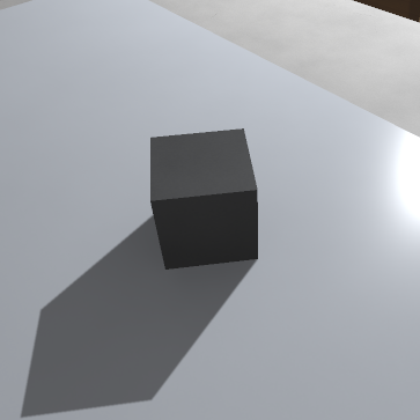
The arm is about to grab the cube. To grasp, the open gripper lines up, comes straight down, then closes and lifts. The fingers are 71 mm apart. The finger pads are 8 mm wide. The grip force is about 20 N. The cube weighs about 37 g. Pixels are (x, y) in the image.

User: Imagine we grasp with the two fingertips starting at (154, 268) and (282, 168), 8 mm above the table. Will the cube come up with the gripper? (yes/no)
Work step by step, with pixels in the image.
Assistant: Way in: clear.
The fingers overlap it by 26 mm from their tips.
Width at the pads: 47 mm
Once gripped, the pads press on it about 10° from head-on.
Weight: about 37 g
Center of mass: (204, 198), 5 mm horizontally from the middle of where it's gripped
The pads can hold that.
Answer: yes
